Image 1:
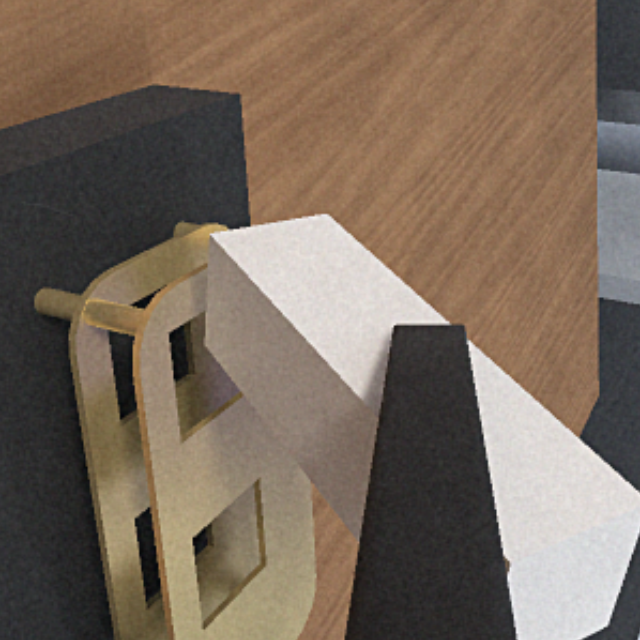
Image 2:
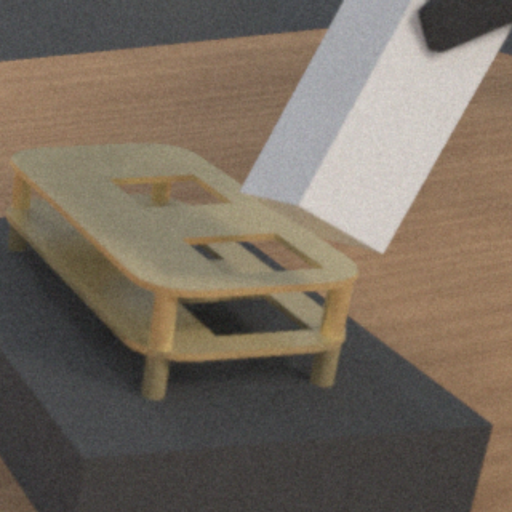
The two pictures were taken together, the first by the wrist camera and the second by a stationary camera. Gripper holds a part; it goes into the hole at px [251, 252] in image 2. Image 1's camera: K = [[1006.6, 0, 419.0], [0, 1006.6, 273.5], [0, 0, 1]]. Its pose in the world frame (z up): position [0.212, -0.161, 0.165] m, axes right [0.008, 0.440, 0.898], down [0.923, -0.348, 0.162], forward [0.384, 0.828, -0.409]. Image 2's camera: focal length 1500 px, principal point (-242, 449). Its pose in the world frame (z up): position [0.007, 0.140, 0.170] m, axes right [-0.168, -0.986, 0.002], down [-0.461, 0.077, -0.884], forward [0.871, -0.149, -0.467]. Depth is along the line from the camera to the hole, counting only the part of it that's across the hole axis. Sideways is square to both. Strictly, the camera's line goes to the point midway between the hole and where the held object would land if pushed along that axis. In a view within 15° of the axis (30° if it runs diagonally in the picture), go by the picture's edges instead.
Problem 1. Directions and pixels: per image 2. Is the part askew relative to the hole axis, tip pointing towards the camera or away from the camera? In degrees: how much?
towards, 25°
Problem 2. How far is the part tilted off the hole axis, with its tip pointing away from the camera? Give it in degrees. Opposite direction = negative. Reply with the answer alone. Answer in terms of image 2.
-25
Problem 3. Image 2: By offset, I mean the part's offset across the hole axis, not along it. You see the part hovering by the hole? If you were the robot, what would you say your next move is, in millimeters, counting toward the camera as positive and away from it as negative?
-17 mm
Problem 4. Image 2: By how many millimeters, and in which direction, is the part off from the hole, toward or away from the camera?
17 mm toward the camera
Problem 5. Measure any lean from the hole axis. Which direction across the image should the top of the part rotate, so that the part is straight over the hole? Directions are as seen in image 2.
Left
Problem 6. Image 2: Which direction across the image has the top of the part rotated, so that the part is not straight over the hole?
Right
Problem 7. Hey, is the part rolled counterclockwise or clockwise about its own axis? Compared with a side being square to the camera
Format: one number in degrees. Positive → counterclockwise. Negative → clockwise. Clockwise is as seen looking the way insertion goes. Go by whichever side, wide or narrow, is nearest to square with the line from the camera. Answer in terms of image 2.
33
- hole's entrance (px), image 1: (213, 363)
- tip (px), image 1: (265, 278)
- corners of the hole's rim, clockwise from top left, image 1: (168, 333), (243, 286), (252, 389), (181, 443)
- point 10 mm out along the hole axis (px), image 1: (256, 373)
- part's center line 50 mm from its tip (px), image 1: (421, 445)
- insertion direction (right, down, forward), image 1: [-0.90, -0.16, 0.41]
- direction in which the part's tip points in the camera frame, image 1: [-0.56, -0.48, 0.68]
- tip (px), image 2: (309, 222)
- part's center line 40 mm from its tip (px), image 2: (408, 44)
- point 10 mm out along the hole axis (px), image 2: (258, 210)
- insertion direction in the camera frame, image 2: [0.00, 0.88, 0.47]
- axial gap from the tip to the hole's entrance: 14 mm
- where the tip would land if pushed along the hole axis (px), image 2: (298, 286)
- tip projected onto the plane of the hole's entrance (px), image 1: (201, 266)
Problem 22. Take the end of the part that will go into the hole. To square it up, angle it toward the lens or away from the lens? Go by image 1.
Toward the lens
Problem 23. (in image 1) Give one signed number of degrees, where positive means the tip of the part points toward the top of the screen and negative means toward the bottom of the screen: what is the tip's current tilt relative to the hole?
24
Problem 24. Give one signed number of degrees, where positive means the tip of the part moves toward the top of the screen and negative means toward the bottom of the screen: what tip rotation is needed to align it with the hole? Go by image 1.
-24
